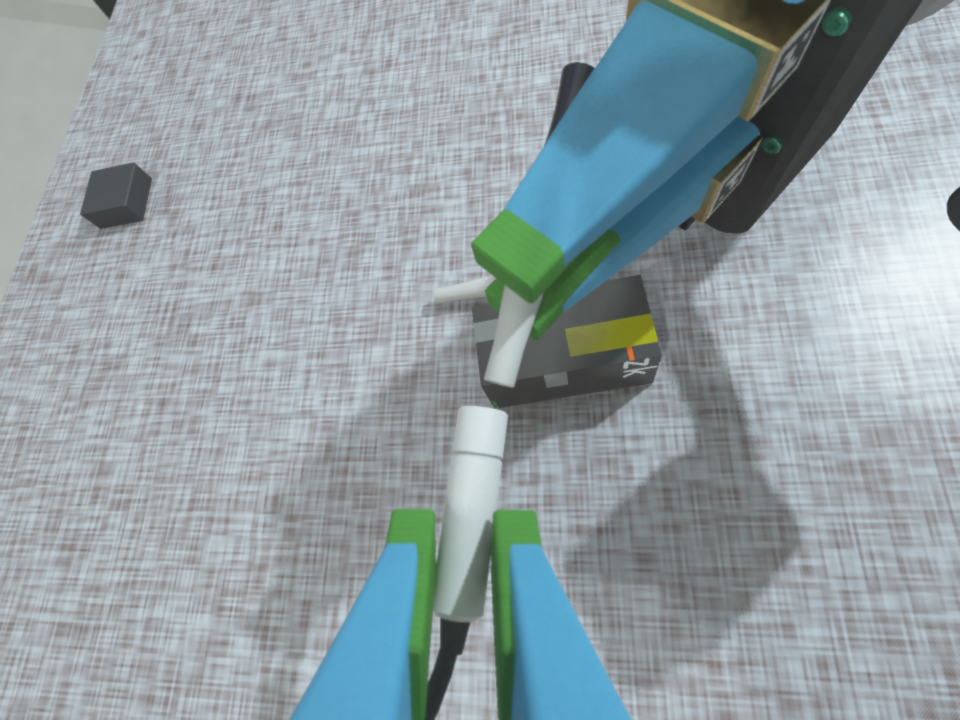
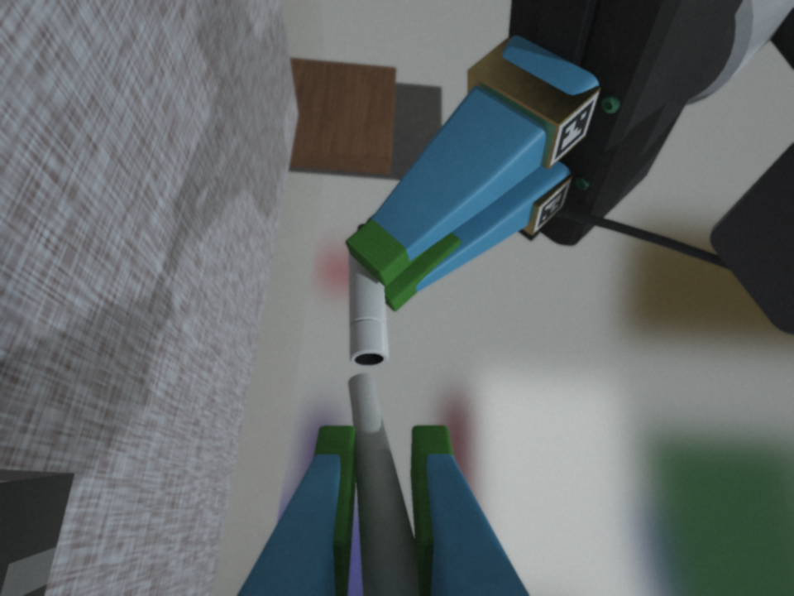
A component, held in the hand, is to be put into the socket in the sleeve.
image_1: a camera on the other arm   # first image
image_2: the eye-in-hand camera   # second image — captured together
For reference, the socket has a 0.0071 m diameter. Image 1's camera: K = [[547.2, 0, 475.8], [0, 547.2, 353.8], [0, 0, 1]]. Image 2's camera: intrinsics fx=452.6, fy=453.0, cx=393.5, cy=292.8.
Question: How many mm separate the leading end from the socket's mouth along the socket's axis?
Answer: 6.4 mm
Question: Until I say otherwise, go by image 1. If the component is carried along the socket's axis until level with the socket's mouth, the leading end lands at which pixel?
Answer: [494, 413]
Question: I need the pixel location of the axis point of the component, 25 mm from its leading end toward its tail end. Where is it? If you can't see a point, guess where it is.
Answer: [528, 270]
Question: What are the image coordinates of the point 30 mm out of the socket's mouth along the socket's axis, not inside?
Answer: [501, 274]
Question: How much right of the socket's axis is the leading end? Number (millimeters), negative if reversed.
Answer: +2.4
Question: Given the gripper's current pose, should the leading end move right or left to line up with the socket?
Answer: Left
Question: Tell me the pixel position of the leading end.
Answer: [498, 383]
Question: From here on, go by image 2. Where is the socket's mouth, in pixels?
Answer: [369, 359]
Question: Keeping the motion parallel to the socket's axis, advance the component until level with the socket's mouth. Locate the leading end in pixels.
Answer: [360, 356]
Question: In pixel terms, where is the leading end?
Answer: [360, 380]
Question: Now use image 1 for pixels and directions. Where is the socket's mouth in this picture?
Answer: [483, 410]
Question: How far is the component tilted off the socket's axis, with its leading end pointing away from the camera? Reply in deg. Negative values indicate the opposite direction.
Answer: +8
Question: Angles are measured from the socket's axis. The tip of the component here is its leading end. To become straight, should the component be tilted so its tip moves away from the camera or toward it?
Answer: It should be tilted so its tip moves toward the camera.
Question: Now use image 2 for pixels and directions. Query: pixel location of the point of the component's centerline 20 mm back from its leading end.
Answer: [373, 459]
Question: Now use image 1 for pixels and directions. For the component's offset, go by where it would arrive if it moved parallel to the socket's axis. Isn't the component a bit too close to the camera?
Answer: No
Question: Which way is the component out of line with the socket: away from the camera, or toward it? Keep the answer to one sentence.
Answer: It is out of line away from the camera.
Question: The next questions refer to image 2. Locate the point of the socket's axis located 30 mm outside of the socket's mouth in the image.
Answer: [374, 482]
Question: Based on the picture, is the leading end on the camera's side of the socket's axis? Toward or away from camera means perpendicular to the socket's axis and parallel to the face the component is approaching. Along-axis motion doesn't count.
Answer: Yes
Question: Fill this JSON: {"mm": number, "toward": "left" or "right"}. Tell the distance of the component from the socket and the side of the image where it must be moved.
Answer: {"mm": 2.3, "toward": "right"}
